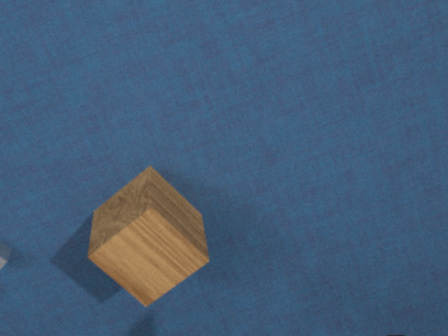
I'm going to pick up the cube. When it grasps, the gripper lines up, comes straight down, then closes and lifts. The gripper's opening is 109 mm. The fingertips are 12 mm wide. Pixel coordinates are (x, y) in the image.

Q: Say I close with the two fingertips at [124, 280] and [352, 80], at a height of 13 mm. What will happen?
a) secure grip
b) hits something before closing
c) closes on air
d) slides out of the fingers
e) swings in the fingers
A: a
